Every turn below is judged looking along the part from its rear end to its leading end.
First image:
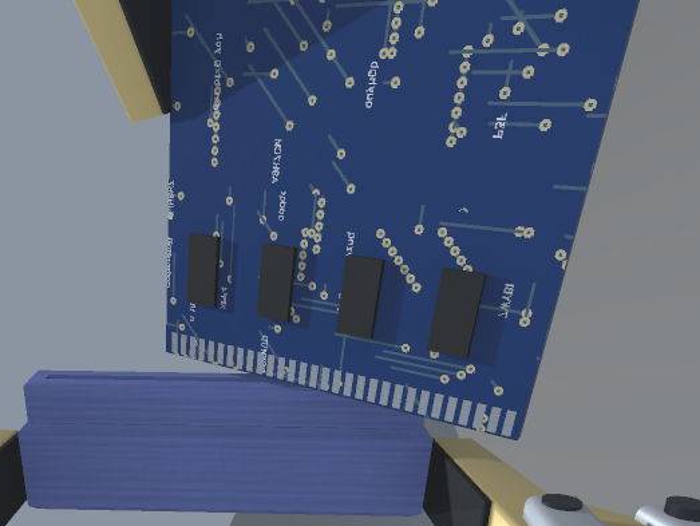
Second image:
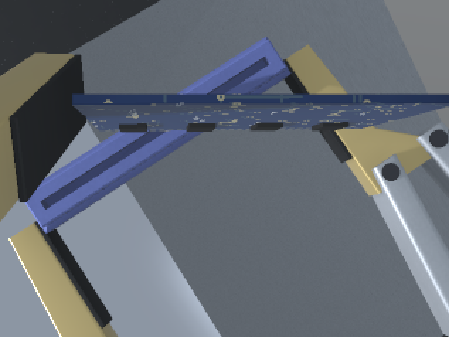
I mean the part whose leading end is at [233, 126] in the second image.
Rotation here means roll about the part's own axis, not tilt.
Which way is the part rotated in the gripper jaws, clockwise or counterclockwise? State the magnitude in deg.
3° counterclockwise
